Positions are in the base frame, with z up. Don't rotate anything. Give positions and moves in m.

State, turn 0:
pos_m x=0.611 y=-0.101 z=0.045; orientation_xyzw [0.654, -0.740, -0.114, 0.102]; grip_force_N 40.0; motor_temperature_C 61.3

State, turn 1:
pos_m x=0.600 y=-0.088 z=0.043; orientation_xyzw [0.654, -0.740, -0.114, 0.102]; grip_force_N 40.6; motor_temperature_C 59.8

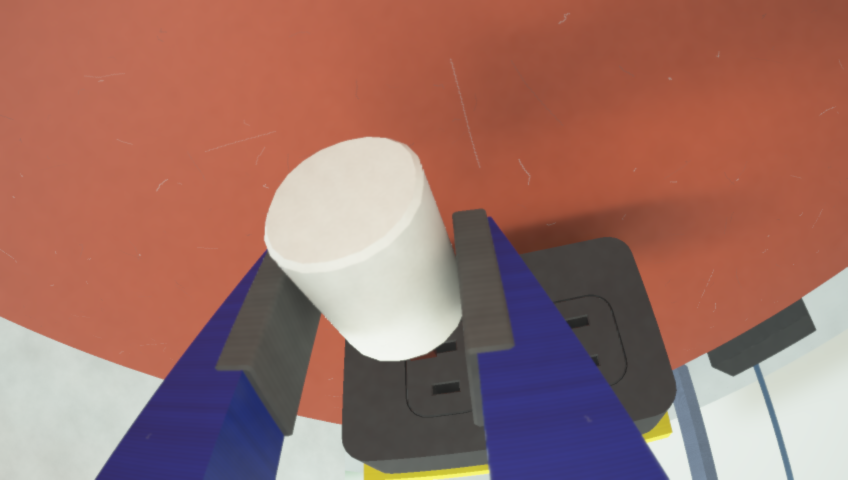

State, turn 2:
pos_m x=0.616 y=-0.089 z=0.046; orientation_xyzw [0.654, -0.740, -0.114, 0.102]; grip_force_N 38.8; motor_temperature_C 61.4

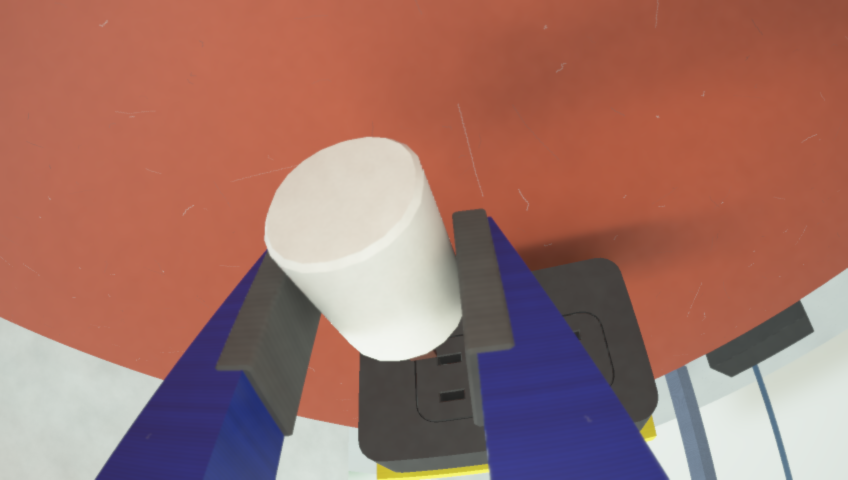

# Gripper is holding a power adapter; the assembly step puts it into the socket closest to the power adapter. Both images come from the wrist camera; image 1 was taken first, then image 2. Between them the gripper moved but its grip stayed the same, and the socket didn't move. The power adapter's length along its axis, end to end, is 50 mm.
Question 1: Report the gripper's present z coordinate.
0.046 m
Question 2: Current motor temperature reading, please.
61.4 C
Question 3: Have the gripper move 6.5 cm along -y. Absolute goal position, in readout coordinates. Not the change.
x=0.616 y=-0.154 z=0.046
